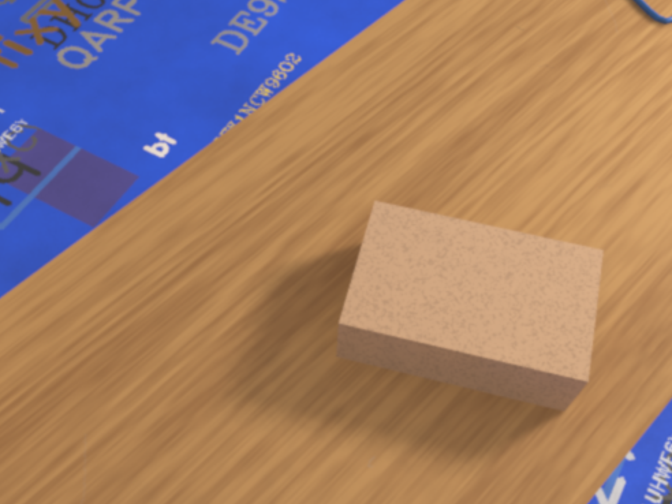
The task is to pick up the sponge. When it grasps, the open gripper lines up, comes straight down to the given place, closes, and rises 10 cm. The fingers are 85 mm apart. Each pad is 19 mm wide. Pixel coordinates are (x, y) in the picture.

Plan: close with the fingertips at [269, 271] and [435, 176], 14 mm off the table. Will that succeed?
No
